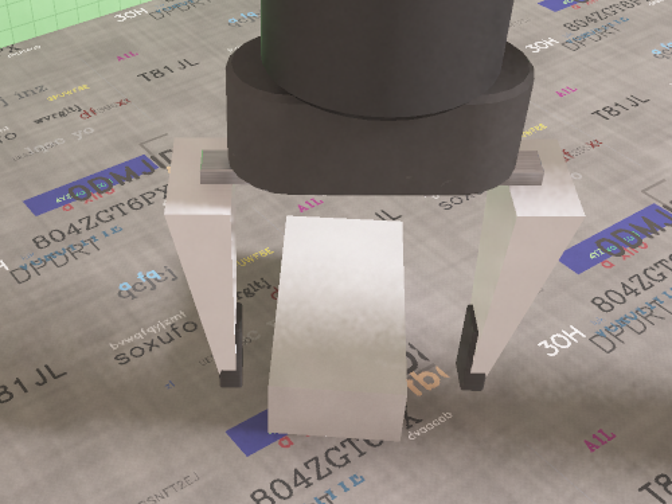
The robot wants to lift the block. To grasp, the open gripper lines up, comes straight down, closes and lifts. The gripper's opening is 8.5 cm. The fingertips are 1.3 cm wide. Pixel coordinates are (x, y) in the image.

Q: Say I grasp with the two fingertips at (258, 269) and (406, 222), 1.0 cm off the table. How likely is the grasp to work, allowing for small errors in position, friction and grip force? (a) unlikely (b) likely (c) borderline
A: a
